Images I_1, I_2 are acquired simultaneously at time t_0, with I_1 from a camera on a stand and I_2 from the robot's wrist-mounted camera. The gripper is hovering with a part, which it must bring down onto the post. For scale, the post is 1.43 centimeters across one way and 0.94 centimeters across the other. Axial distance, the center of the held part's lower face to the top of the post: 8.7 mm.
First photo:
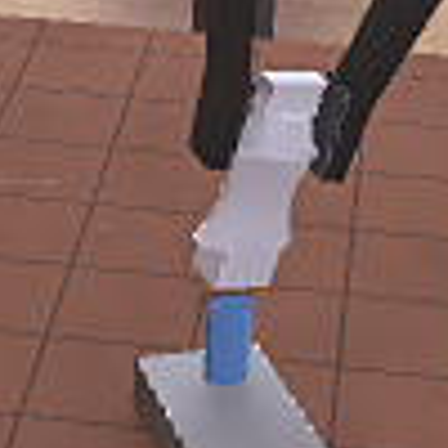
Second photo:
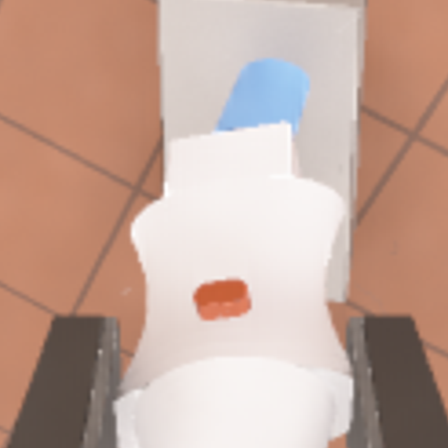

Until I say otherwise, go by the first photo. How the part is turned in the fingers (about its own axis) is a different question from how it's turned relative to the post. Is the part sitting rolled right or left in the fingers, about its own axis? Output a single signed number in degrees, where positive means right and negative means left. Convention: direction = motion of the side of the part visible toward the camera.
12
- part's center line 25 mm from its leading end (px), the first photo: (253, 203)
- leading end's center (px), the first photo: (230, 274)
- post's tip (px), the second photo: (248, 150)
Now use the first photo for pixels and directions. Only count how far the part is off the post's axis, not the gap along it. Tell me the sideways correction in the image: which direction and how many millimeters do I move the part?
Right, 1 mm
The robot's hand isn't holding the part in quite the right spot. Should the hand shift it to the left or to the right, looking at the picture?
It should shift it to the right.
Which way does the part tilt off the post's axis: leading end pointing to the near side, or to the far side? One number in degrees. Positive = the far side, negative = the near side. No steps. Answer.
1
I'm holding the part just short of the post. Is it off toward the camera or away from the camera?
It's off away from the camera.
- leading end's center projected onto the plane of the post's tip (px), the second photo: (248, 138)
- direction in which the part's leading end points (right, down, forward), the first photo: [-0.25, 0.82, 0.52]
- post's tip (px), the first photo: (231, 303)
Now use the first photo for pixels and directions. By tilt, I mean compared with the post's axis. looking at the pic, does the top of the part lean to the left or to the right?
right
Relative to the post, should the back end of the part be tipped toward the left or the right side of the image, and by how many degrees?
Toward the left side, 12 degrees
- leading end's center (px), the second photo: (237, 166)
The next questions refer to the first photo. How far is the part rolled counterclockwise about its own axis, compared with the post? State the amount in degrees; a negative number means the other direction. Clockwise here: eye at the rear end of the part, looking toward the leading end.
11
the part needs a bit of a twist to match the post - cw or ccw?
cw
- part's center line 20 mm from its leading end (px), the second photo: (236, 257)
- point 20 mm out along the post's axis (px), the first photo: (235, 245)
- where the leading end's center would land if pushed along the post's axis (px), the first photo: (228, 299)
